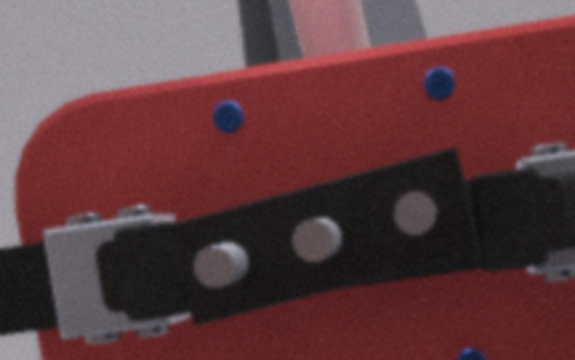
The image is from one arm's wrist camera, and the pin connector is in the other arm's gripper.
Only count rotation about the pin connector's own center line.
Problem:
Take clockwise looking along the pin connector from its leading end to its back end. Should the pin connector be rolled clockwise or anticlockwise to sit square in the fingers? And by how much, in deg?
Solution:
clockwise, 7 degrees
